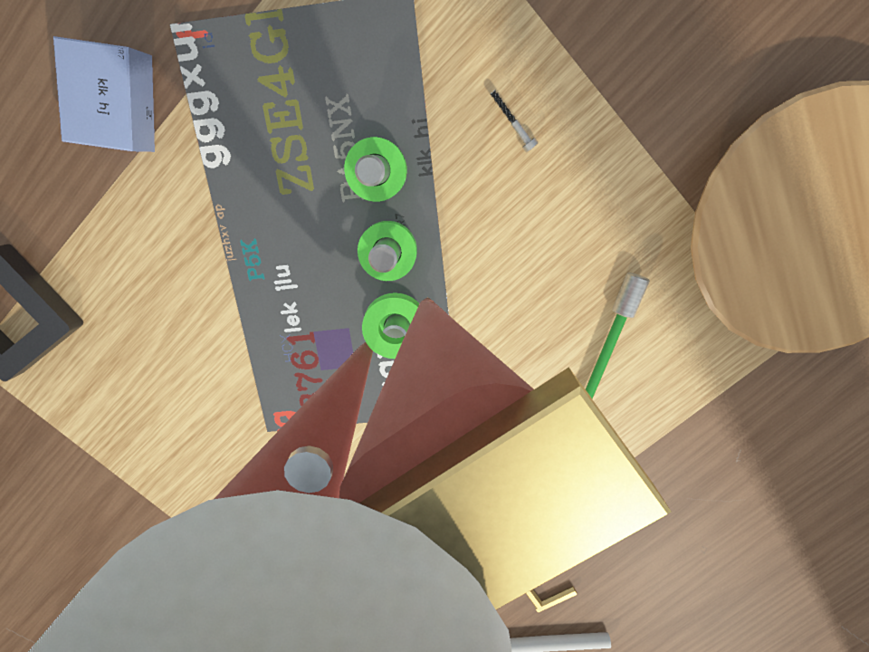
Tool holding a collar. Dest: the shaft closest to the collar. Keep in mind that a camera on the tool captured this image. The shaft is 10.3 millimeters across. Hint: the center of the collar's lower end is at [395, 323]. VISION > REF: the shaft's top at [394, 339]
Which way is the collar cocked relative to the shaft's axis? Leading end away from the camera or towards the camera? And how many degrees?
towards, 2°
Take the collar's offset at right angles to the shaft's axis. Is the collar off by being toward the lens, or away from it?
Toward the lens, 8.6 mm.
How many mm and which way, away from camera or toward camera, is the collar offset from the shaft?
8.6 mm toward the camera.
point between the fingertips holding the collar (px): [396, 325]
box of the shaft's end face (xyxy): [382, 328, 405, 349]
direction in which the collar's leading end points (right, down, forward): [-0.01, -0.35, 0.94]
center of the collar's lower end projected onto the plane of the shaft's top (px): [397, 317]
